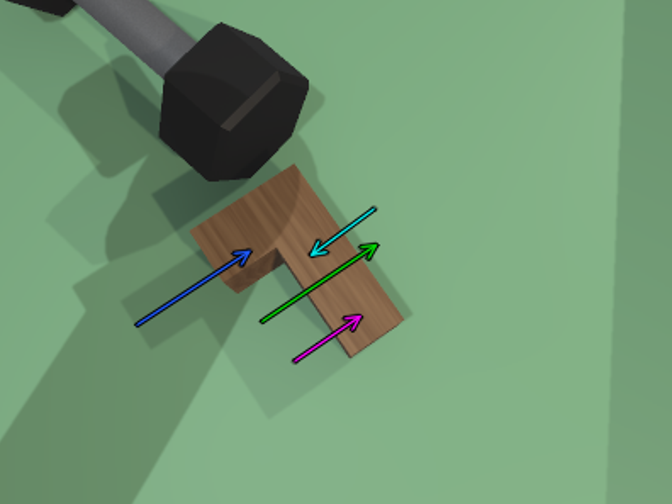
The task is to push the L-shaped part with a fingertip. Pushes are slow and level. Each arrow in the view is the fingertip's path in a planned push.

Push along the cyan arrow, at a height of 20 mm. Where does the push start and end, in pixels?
From (374, 208) to (311, 254)

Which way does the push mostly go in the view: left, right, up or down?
left

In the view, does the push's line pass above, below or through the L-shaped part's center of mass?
Through it

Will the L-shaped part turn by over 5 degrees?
No.
